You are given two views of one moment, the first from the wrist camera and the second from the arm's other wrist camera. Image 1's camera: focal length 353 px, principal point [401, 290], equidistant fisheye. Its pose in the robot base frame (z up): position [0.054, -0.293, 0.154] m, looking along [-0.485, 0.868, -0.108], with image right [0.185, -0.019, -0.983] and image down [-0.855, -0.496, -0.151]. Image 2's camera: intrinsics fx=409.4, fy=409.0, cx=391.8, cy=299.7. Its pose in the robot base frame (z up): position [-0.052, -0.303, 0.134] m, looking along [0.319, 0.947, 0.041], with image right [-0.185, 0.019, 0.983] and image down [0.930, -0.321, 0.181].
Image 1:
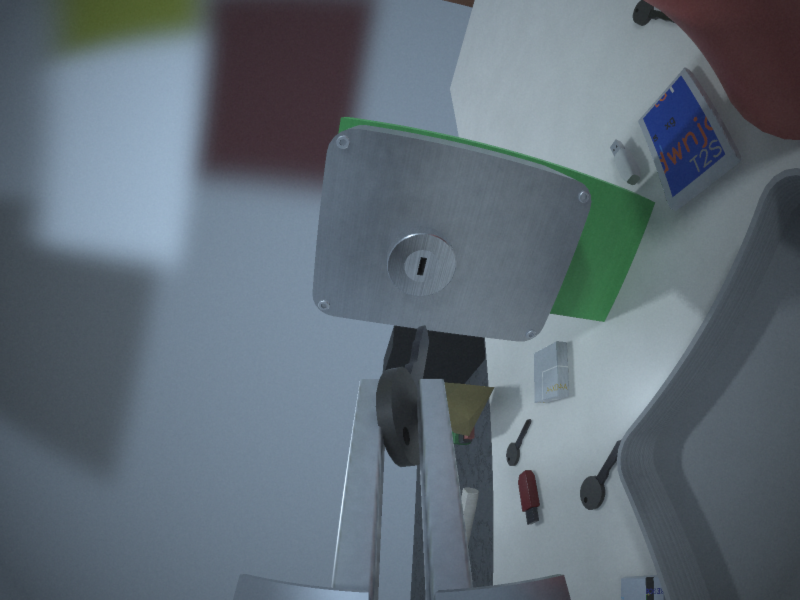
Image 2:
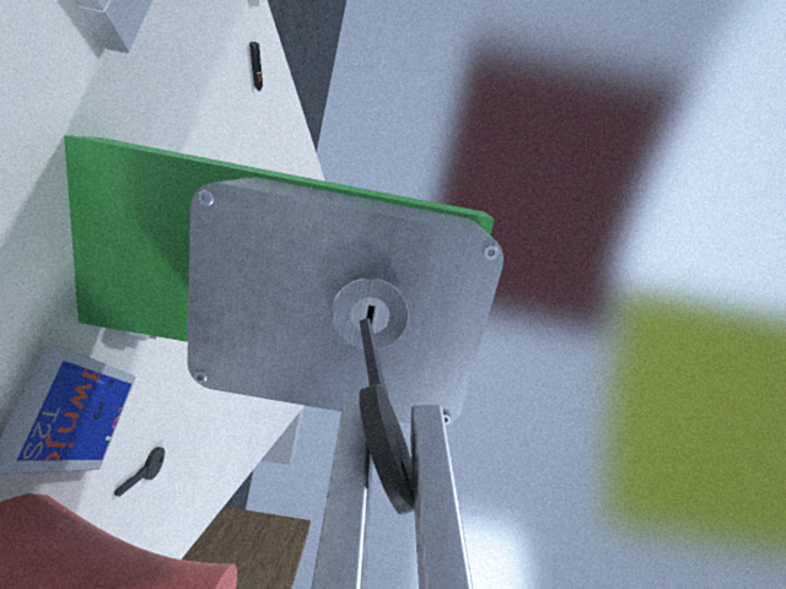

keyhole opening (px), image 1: [421, 266]
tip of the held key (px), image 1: [423, 328]
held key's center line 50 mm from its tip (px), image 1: [398, 440]
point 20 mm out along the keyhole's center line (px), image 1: [426, 292]
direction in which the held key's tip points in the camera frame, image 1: [0.15, -0.36, 0.92]
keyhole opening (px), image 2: [370, 315]
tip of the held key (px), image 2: [366, 324]
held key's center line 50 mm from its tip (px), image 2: [396, 480]
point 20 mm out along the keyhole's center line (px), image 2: [365, 340]
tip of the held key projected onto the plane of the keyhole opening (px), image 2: [373, 291]
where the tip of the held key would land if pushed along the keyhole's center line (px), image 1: [417, 286]
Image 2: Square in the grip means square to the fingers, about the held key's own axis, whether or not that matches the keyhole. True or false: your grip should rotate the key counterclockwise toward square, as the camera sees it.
False
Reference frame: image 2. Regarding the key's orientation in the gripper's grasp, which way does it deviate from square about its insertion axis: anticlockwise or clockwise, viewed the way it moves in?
Anticlockwise
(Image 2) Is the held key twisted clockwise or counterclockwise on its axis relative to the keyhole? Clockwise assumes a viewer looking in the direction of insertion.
counterclockwise
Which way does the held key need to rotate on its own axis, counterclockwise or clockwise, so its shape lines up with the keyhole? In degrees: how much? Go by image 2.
clockwise, 30 degrees
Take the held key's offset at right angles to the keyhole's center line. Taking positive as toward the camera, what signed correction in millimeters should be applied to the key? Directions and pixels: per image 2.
-8.8 mm
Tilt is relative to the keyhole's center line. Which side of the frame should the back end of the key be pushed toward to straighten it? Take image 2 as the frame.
Left
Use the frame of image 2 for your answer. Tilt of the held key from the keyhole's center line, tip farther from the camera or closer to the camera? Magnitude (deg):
closer, 6 degrees
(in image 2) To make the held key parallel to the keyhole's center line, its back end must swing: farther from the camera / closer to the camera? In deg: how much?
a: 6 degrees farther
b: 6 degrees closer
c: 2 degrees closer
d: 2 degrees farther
b
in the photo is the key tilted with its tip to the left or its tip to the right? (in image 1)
right
